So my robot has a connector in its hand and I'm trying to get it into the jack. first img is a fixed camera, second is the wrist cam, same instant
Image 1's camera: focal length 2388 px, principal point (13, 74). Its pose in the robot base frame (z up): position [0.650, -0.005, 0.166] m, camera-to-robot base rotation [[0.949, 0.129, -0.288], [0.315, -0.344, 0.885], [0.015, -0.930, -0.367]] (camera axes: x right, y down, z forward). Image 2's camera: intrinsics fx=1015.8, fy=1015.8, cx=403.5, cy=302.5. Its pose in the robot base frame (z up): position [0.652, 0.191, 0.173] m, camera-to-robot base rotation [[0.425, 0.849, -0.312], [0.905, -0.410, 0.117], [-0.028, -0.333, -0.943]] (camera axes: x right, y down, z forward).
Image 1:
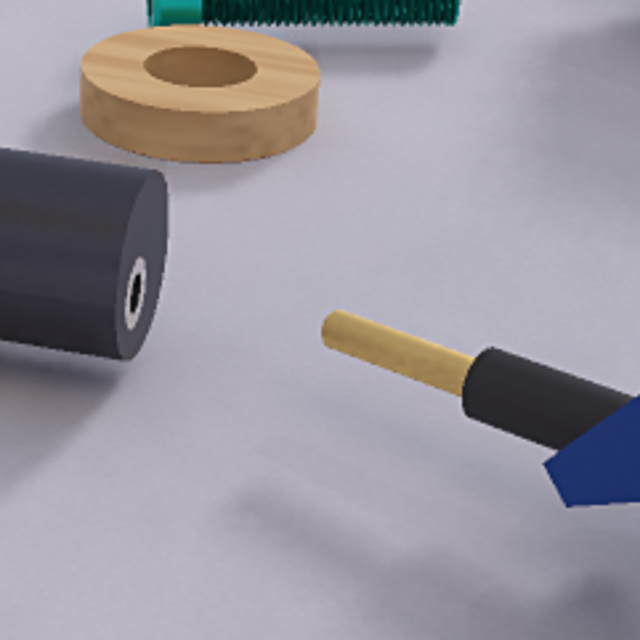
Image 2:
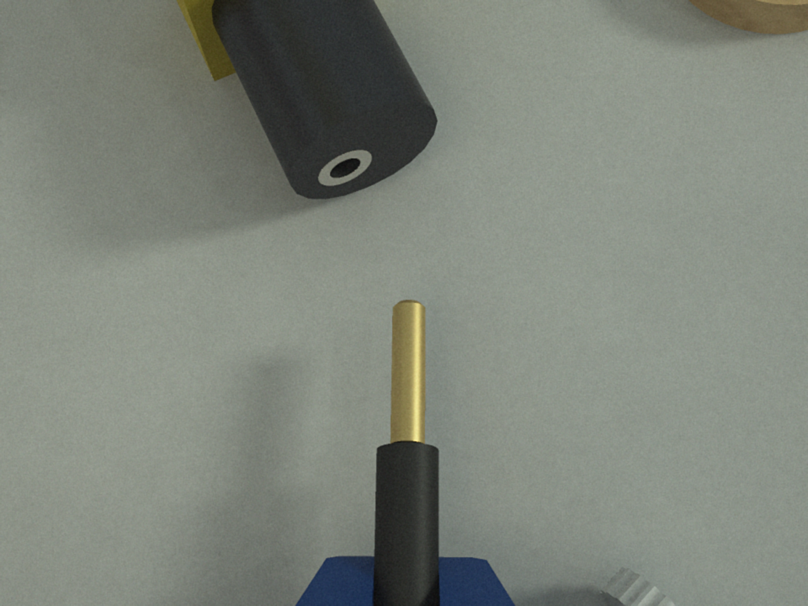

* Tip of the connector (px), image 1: (329, 326)
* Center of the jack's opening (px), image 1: (135, 293)
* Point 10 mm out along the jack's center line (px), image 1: (231, 308)
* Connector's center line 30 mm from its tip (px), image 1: (594, 423)
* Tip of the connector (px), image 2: (409, 303)
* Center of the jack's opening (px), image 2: (345, 168)
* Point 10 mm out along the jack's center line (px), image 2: (377, 233)
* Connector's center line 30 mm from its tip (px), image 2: (406, 556)
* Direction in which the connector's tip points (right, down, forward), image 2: [0.01, -0.93, 0.37]
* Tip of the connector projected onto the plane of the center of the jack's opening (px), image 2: (341, 169)
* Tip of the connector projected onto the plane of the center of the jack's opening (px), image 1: (134, 295)

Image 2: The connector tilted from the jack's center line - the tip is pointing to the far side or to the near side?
Far side

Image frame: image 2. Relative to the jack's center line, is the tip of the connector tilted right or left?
Right

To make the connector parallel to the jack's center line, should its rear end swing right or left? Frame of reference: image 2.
Right

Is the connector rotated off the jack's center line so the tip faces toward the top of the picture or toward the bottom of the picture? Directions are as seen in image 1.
Up
